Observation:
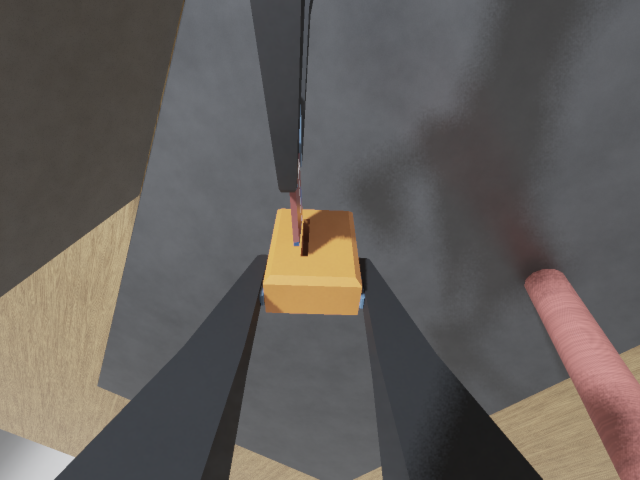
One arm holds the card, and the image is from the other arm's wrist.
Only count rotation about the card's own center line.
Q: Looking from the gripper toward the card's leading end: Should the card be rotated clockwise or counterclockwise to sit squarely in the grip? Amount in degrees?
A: counterclockwise, 0.3°
